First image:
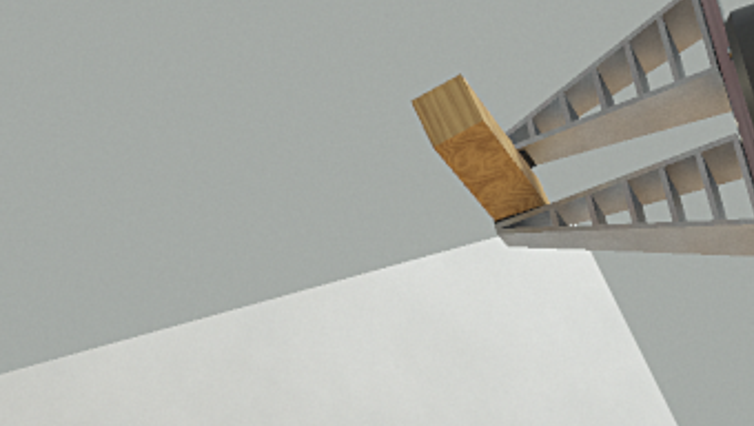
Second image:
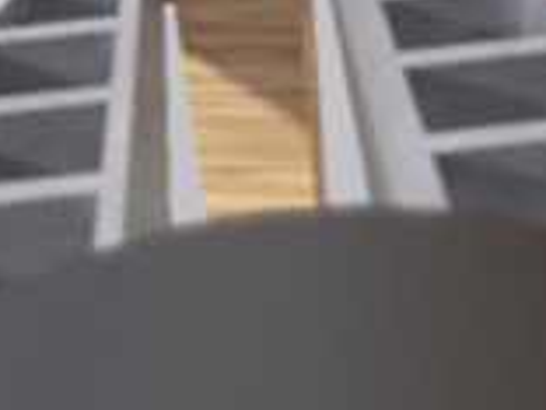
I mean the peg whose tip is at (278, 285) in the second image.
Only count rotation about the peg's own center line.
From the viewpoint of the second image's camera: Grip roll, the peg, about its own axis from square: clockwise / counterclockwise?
clockwise
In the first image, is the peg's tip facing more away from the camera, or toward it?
toward
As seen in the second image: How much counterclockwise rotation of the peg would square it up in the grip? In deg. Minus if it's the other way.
11
